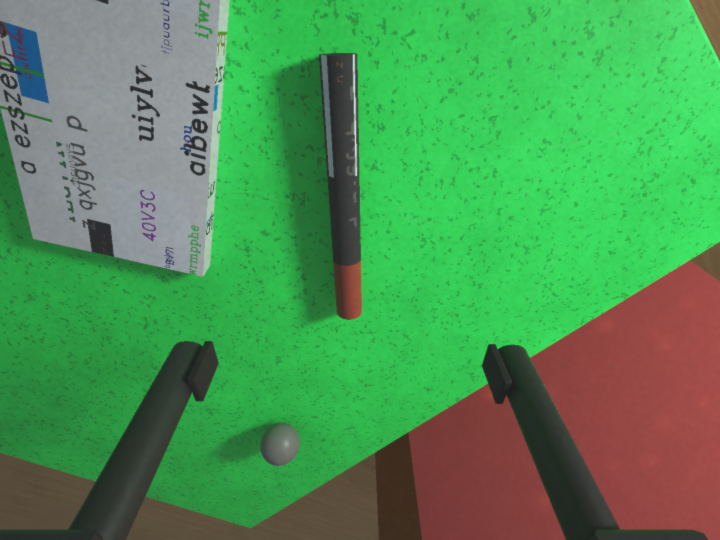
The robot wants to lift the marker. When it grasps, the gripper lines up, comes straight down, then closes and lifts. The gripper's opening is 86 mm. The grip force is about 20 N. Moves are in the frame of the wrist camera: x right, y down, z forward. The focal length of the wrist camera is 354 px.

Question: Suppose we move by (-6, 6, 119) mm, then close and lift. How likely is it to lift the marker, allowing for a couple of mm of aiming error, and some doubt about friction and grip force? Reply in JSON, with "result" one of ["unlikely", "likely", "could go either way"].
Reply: {"result": "unlikely"}

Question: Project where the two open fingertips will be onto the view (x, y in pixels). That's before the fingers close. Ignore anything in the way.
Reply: (281, 318) and (412, 319)
